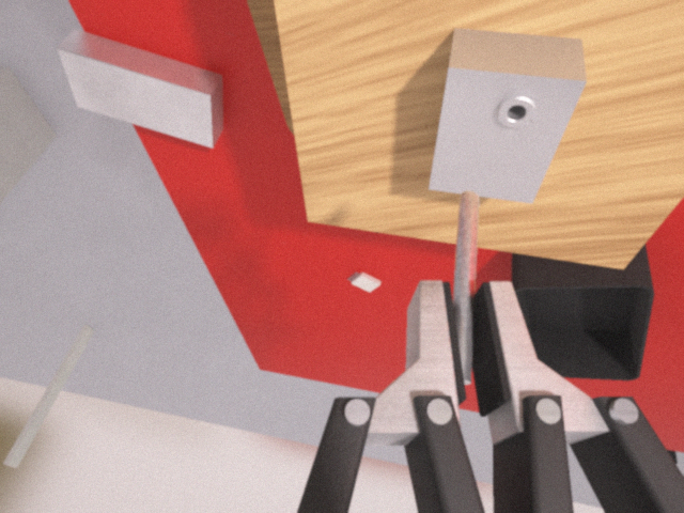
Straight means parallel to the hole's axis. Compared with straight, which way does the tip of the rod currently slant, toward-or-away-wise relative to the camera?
Toward the camera
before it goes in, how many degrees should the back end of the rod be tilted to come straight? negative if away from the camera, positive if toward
+8.4°
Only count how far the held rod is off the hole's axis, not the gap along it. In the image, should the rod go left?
No
